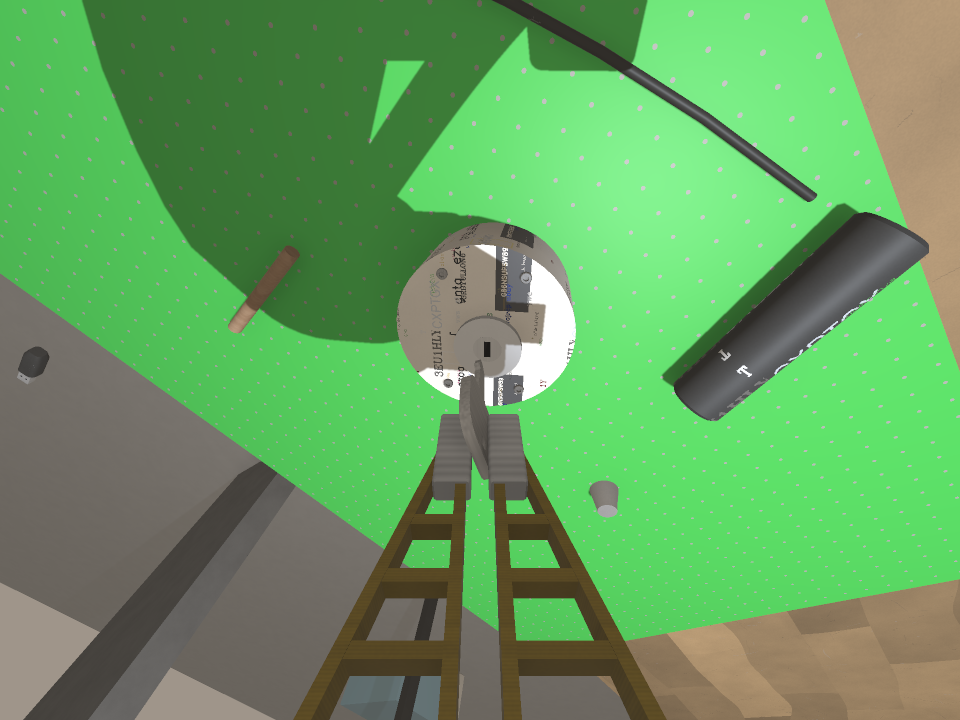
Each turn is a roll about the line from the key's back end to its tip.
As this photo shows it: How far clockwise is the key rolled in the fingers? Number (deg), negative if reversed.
-17

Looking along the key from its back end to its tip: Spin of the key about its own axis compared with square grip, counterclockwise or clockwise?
Counterclockwise
